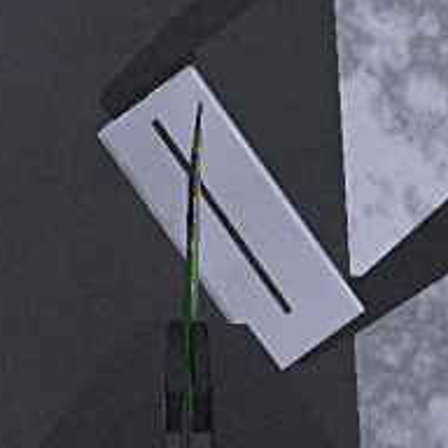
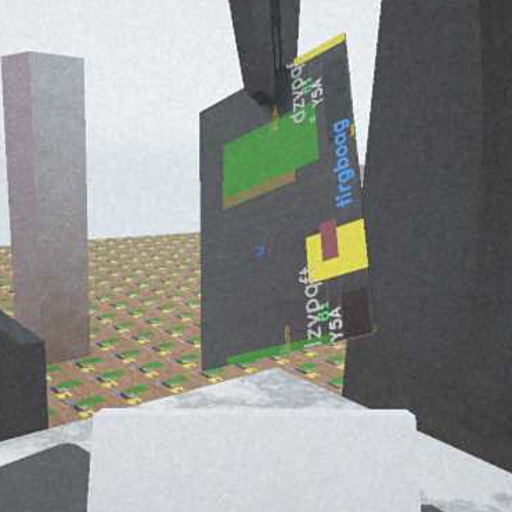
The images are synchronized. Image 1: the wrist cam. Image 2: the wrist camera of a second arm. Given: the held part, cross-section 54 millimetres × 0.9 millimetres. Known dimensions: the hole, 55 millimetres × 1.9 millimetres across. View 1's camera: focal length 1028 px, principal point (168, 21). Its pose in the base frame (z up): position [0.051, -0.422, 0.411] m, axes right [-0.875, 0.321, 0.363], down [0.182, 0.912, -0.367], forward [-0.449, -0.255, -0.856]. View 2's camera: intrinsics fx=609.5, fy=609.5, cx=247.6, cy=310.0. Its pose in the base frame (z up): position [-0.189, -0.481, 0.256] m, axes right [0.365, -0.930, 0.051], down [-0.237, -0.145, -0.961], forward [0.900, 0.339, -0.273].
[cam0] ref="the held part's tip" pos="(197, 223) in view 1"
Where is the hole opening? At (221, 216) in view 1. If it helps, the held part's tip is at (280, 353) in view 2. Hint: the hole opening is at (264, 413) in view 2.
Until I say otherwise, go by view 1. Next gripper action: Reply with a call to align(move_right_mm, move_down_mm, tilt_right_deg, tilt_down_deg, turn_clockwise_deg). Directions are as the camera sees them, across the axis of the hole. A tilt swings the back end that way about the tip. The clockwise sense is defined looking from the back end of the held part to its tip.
align(6.0, 0.6, 2, -4, -37)
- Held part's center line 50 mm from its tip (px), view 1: (192, 291)
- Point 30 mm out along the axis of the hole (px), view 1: (227, 238)
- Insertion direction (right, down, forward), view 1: [0.01, 0.04, 1.00]
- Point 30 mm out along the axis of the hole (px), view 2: (264, 294)
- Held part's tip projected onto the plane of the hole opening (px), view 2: (280, 415)
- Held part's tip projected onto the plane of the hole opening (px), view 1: (196, 213)
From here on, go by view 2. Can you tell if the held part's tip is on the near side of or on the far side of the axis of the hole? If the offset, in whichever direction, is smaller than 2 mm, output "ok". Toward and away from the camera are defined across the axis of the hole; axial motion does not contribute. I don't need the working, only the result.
Far side
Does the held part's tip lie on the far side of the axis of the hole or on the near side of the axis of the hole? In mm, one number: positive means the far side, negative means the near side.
4.5
